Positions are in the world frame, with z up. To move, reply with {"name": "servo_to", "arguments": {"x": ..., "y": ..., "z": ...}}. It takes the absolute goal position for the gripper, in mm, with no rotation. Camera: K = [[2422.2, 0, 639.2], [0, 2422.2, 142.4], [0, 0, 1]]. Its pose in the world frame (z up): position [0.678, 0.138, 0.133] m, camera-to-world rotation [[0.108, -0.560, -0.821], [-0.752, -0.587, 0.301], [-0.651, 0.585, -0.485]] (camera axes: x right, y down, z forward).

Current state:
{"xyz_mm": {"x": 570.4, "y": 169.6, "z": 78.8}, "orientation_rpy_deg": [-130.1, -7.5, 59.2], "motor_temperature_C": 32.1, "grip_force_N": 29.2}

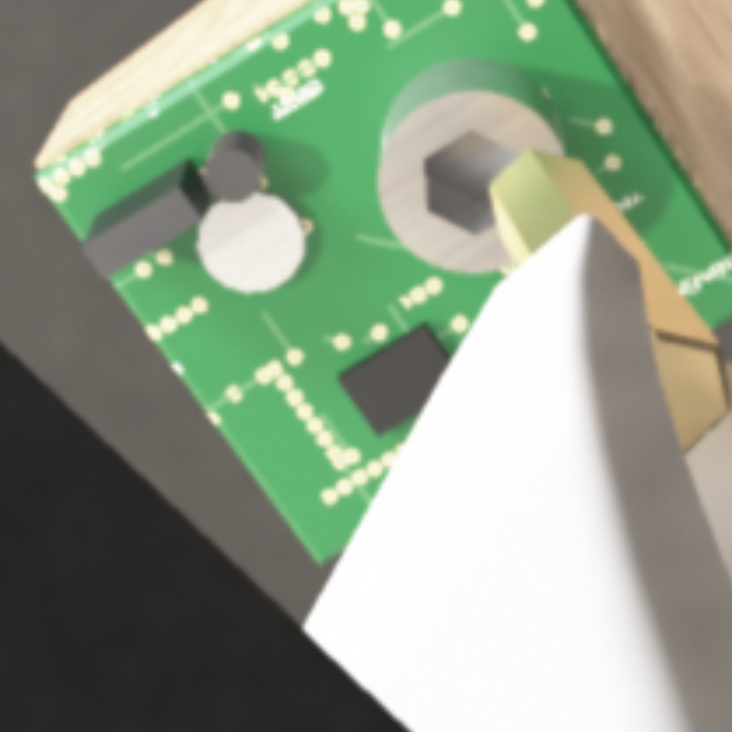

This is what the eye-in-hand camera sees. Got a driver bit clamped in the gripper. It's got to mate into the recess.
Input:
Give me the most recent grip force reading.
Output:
29.2 N
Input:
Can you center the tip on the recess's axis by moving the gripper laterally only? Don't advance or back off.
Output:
{"name": "servo_to", "arguments": {"x": 568.3, "y": 171.4, "z": 82.7}}
